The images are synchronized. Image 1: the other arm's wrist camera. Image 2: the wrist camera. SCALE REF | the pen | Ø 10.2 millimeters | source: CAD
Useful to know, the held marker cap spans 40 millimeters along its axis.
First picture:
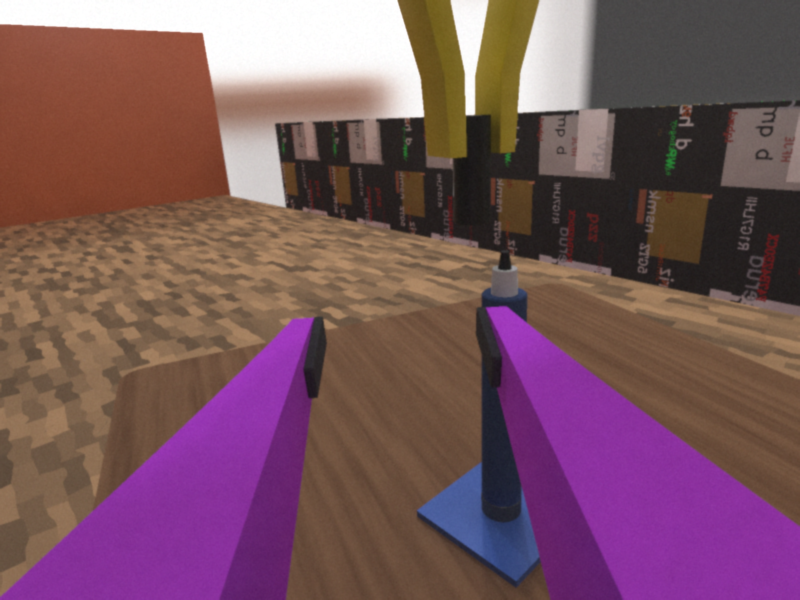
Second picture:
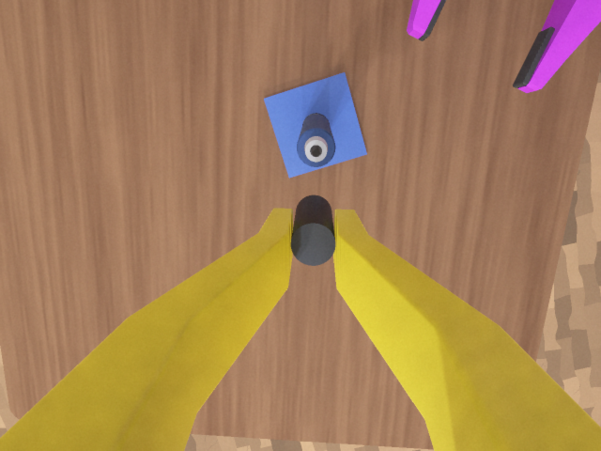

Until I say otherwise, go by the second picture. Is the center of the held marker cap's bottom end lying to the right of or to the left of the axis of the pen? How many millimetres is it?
Left, 0.7 mm
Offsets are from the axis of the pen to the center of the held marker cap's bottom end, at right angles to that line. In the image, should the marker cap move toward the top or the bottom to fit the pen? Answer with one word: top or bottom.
top
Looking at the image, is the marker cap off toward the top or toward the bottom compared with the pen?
It's off toward the bottom of the image.
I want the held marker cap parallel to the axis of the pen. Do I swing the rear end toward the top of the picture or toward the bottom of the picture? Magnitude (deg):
0 degrees
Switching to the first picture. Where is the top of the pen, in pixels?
[505, 251]
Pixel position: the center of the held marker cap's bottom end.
[472, 221]
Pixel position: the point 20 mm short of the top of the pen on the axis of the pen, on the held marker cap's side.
[505, 196]
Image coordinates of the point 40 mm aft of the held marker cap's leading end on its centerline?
[471, 115]
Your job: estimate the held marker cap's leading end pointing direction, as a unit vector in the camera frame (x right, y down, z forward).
[0.06, 0.94, 0.34]
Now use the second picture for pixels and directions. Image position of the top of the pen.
[316, 153]
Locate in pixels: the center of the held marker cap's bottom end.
[313, 212]
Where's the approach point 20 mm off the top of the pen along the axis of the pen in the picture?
[316, 161]
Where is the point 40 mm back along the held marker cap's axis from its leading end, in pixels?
[313, 244]
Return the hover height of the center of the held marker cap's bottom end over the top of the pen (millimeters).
7.2 mm
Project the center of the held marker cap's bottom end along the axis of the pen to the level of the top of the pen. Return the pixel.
[313, 207]
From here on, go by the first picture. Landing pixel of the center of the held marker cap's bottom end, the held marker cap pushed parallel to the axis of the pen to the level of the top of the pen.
[472, 239]
